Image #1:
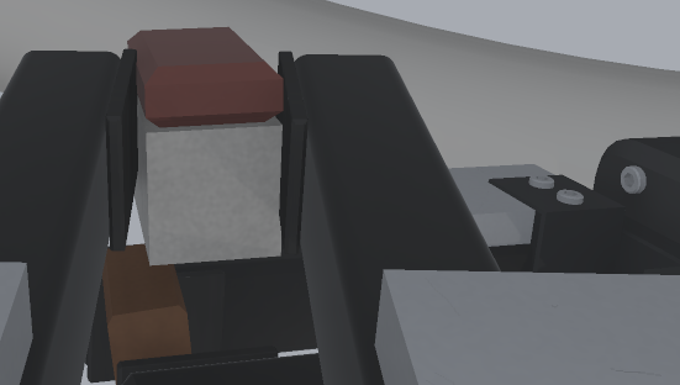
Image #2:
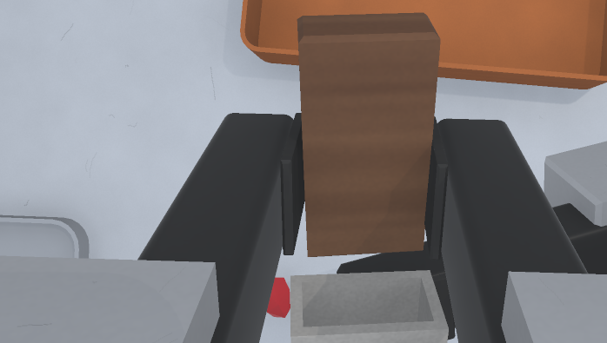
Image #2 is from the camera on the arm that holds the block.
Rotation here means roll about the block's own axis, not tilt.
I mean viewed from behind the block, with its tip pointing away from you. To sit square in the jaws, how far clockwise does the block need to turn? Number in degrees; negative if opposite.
7

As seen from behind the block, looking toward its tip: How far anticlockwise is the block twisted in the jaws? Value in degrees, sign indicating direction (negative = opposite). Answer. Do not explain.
7

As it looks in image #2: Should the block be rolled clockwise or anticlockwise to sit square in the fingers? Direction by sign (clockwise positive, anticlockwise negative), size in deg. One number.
7
